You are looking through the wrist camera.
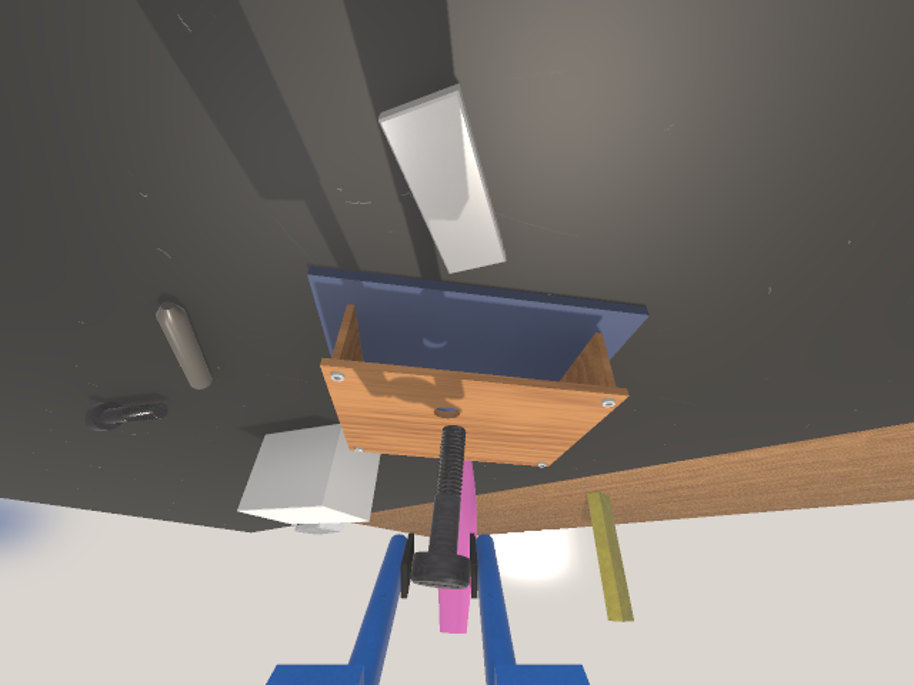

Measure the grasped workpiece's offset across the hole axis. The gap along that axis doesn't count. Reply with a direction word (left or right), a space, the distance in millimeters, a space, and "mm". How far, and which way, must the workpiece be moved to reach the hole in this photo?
left 3.5 mm
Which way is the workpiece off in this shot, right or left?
It's off to the right.
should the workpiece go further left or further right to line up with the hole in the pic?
further left
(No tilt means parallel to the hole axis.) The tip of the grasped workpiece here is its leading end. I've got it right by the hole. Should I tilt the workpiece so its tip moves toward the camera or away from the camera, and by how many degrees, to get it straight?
Tip toward the camera, 4°
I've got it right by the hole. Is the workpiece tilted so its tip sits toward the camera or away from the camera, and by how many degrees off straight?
Tip away from the camera, 4°
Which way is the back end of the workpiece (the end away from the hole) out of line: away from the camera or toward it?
Toward it
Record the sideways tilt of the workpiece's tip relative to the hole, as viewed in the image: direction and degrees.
Right, 3°
